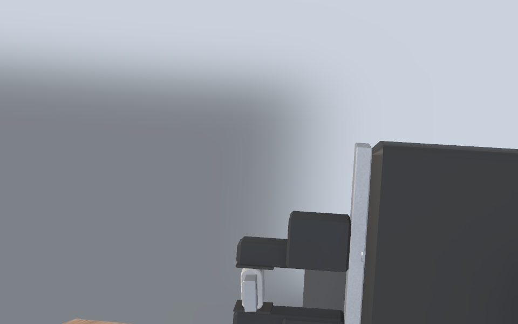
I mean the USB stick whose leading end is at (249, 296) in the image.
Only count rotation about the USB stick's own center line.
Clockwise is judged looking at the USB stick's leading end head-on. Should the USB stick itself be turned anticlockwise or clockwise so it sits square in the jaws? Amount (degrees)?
5 degrees clockwise
